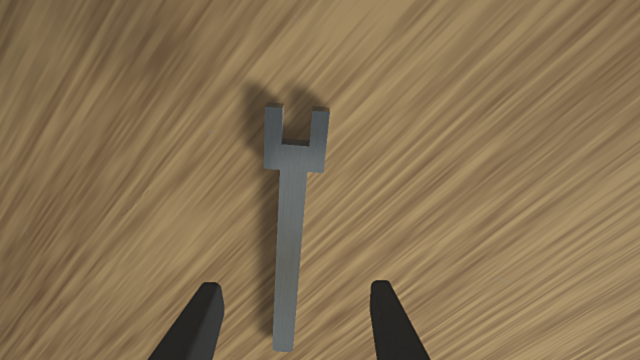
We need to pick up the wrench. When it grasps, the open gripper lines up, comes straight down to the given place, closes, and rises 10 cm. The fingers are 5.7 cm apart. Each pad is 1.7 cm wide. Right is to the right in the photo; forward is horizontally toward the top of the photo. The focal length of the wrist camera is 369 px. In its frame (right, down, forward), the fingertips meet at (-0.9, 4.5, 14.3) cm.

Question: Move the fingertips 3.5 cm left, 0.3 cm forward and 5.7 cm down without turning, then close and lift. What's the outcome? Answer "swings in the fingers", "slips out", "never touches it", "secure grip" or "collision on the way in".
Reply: collision on the way in

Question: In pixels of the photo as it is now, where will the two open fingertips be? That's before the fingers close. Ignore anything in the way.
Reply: (180, 212) and (290, 211)

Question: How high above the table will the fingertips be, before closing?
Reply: 0.6 cm

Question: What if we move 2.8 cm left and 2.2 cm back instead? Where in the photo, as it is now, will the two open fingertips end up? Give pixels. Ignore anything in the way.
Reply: (160, 336) and (298, 335)

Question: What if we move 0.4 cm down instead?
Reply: (225, 289) and (368, 288)

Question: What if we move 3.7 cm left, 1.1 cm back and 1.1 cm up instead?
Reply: (121, 342) and (273, 340)

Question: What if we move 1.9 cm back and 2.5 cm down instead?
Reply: (240, 287) and (361, 286)

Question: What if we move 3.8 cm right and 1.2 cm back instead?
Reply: (321, 319) and (463, 317)

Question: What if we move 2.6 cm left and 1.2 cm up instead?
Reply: (143, 322) and (302, 320)
